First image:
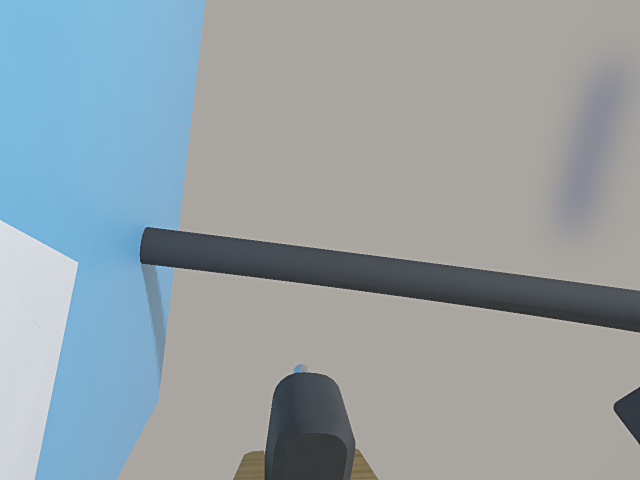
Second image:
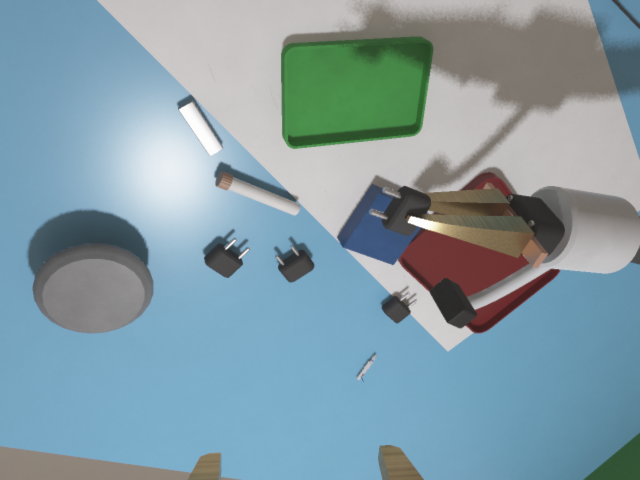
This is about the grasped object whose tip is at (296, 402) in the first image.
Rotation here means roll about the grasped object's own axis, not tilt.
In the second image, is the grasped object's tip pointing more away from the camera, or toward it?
toward
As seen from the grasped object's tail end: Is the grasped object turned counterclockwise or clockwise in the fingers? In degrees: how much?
clockwise, 7°
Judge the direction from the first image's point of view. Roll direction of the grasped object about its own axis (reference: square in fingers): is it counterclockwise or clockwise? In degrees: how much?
clockwise, 7°
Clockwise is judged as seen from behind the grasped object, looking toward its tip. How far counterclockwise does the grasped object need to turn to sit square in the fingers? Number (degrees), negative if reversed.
7
